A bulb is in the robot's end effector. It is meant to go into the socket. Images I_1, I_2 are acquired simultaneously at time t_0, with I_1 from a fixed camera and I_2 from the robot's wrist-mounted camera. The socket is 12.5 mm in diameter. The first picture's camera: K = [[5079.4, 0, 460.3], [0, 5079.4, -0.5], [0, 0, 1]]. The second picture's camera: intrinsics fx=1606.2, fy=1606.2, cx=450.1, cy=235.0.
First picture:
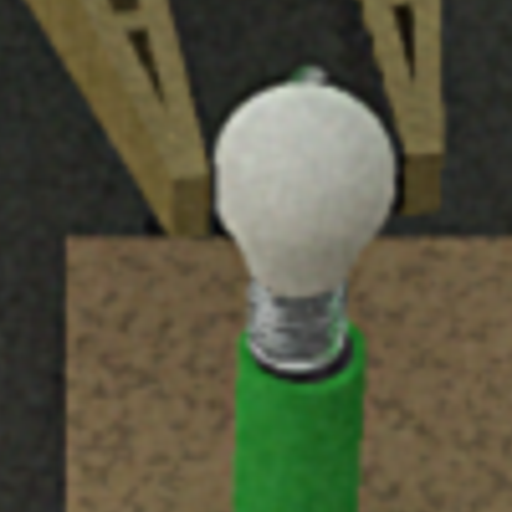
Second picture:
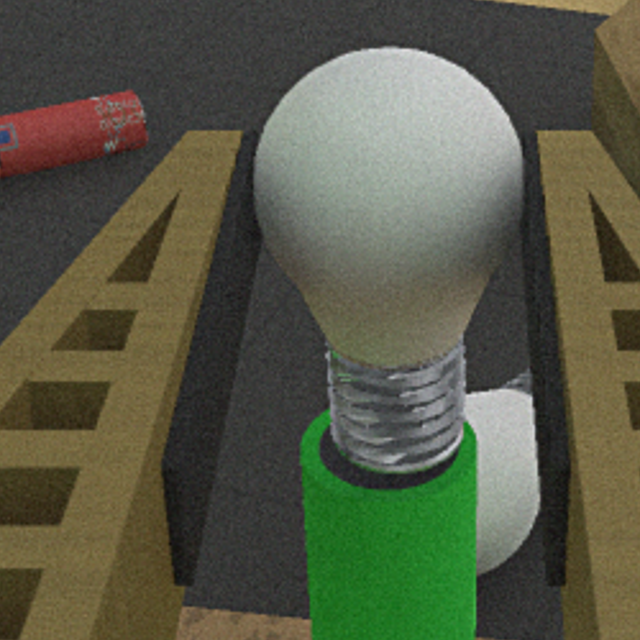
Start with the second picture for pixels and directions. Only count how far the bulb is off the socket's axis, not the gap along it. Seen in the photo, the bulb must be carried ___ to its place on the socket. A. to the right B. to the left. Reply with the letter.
B

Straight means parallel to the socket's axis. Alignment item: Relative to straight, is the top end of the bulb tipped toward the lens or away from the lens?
The top end is tipped 2° toward the lens.

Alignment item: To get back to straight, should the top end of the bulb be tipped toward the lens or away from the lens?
The top end should be tipped 2° away from the lens.

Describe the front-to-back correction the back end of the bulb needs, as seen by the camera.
Leaning away from the camera
